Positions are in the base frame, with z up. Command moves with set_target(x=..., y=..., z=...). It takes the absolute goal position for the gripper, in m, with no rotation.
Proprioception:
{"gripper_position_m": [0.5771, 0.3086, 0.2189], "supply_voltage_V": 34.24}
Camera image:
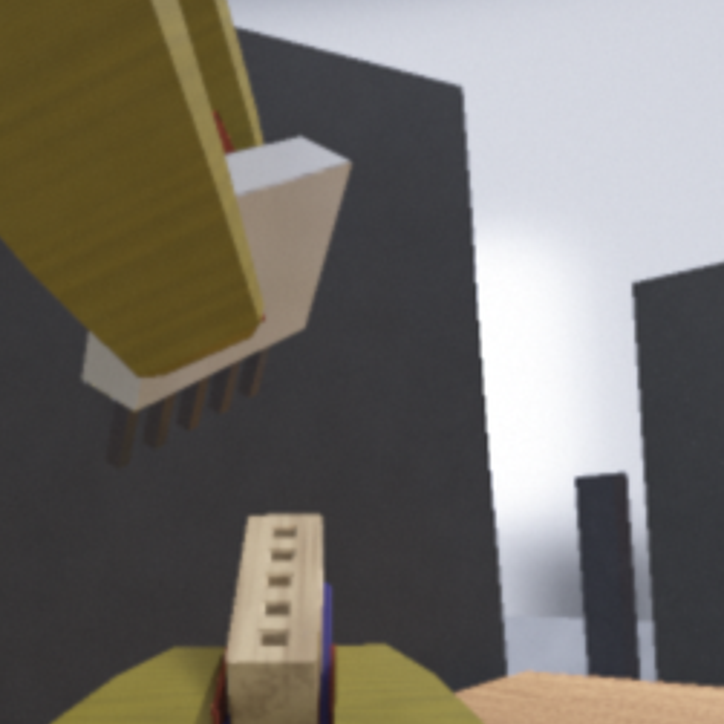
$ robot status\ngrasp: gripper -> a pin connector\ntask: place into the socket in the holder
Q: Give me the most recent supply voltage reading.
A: 34.24 V

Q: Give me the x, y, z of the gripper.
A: [0.5771, 0.3086, 0.2189]
